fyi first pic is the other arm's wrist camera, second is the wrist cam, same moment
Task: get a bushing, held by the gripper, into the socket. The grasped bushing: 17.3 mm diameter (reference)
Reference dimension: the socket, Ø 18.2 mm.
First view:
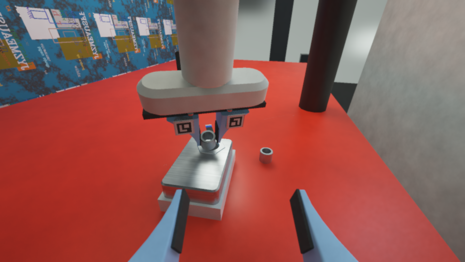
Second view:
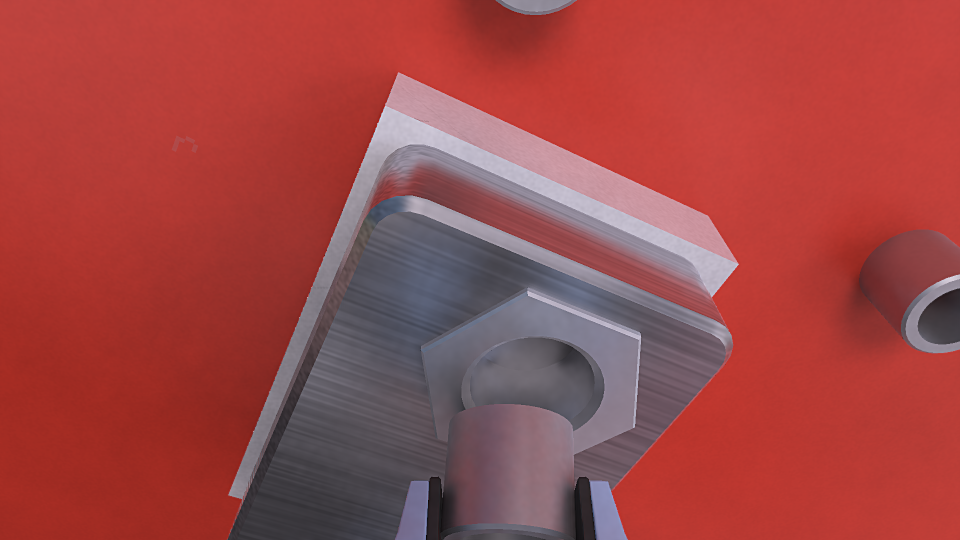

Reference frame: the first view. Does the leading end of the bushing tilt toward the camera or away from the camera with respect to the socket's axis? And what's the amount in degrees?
Away, 22.7°
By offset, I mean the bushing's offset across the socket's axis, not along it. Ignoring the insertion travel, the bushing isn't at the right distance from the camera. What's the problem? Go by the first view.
It's too close to the camera.
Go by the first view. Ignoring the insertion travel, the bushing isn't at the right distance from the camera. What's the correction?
Move it farther from the camera.
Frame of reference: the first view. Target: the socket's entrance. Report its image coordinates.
(210, 145)
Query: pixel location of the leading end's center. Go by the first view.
(208, 143)
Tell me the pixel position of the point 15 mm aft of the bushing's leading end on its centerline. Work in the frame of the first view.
(207, 136)
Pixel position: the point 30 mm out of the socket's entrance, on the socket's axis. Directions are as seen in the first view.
(209, 123)
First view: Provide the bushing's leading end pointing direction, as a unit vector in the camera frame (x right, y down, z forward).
[-0.07, 0.61, 0.79]
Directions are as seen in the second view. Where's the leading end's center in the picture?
(510, 428)
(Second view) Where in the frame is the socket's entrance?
(532, 392)
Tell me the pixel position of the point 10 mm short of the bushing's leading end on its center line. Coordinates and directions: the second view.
(508, 501)
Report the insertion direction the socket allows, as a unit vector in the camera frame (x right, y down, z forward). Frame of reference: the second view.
[0.00, -0.54, 0.84]
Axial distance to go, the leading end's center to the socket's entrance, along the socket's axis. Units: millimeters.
4.5 mm
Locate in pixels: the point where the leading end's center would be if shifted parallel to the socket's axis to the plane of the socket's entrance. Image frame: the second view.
(509, 405)
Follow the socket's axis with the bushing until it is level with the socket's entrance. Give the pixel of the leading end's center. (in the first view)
(208, 147)
